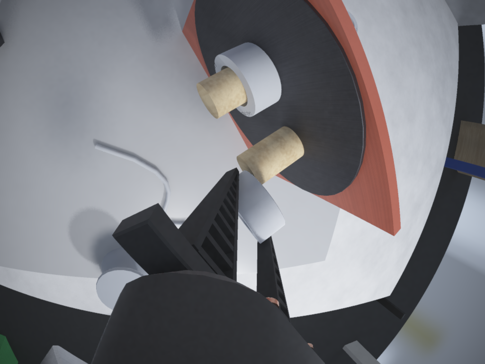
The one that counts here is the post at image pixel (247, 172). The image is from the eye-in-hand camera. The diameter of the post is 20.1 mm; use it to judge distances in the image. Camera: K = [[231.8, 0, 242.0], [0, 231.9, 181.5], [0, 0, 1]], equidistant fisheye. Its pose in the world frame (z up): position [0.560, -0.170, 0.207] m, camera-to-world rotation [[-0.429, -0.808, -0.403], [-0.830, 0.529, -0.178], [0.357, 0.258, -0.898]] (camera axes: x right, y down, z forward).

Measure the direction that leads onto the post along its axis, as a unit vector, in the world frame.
[0.04, -1.00, 0.00]
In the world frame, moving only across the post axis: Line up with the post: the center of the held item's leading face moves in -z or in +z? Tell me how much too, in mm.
-z, 8.8 mm
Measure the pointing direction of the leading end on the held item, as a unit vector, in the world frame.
[0.07, -1.00, 0.01]
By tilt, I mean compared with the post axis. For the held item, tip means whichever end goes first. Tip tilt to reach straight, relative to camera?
1.6° away from the camera.
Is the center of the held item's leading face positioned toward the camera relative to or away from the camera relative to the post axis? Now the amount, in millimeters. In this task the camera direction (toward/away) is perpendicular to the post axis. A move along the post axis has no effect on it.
Unclear from this view: probably between 5.0 mm toward and 6.0 mm away. A closer look or another angle would help.
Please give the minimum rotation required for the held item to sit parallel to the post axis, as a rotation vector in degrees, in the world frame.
[1, 0, -2]
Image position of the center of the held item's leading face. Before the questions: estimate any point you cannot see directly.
(264, 197)
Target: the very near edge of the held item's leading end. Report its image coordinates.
(271, 196)
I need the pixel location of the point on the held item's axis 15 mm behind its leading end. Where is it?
(241, 214)
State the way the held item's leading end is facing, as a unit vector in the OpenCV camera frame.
[0.80, -0.58, 0.14]
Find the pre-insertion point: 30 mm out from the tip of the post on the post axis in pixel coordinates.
(200, 204)
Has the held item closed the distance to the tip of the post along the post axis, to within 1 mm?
Yes
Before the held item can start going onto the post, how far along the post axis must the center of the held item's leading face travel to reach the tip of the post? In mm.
0.8 mm
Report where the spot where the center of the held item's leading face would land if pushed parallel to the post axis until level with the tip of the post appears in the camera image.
(265, 196)
